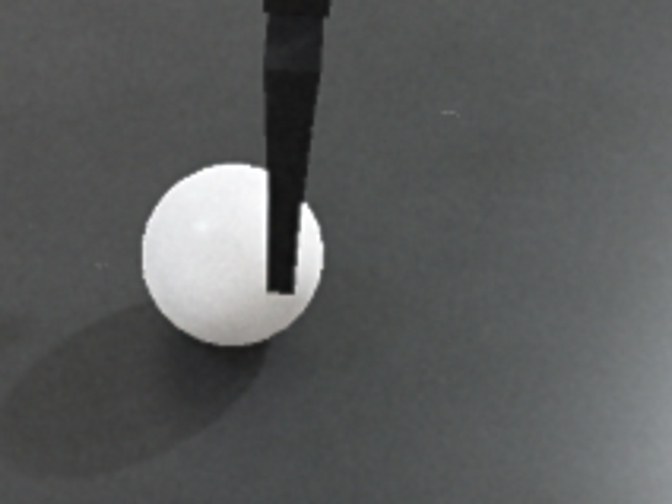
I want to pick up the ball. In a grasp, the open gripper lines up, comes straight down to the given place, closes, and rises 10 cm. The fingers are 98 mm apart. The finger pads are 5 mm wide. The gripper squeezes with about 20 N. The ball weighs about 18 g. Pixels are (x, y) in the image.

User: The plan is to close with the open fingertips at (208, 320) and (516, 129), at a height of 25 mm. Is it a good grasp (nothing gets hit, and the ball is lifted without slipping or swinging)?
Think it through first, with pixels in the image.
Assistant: Way in: clear.
The fingers overlap it by 7 mm from their tips.
They only catch its edge, so the first finger pushes it aside.
Answer: No.
